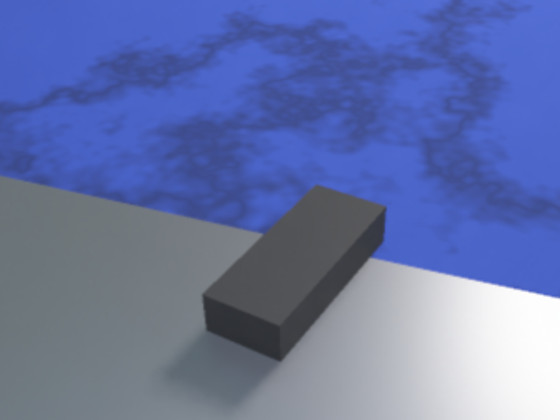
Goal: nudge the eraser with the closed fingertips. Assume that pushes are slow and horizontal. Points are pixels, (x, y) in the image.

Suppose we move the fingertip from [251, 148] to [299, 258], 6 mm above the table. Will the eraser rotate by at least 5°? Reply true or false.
true
